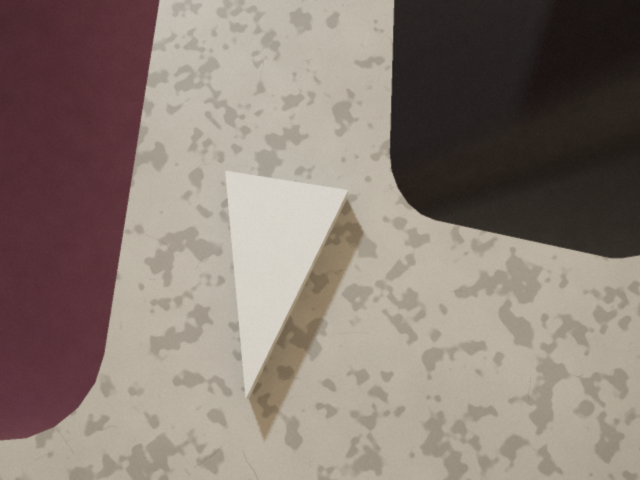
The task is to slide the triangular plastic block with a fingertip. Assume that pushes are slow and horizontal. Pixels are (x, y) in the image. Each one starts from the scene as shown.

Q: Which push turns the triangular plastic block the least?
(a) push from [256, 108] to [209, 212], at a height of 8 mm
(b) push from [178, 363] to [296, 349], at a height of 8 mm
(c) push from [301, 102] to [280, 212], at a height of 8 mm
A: (c)

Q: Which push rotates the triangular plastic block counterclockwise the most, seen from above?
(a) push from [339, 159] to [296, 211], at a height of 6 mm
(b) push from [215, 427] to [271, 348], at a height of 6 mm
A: (b)

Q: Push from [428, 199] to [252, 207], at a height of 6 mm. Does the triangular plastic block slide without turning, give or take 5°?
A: No.

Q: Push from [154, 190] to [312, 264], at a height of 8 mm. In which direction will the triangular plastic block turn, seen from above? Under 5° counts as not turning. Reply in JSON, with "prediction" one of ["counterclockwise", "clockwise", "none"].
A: {"prediction": "clockwise"}

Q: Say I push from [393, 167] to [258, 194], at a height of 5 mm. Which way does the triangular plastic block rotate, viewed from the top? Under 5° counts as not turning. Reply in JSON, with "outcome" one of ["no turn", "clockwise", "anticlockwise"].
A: {"outcome": "anticlockwise"}

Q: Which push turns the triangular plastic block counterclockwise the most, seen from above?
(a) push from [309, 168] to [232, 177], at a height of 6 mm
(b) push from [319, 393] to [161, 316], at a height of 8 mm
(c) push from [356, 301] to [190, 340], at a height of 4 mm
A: (a)
